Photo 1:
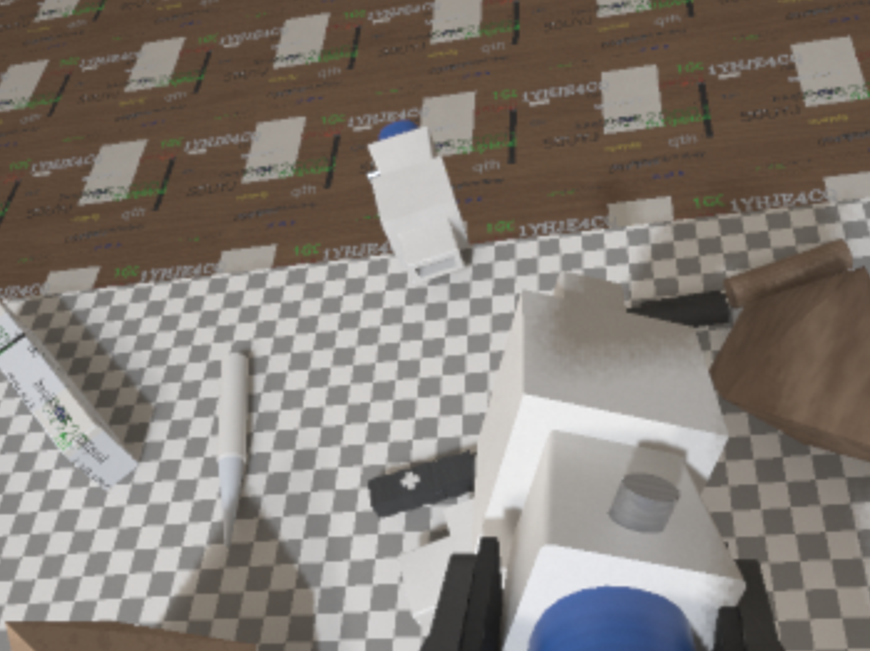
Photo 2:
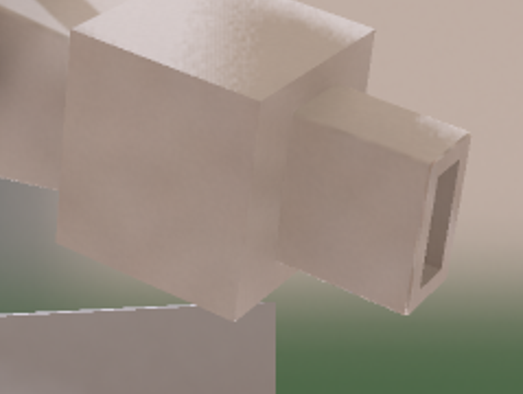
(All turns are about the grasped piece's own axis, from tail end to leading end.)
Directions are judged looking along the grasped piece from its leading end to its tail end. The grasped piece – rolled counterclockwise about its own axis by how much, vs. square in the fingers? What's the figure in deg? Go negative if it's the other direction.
17
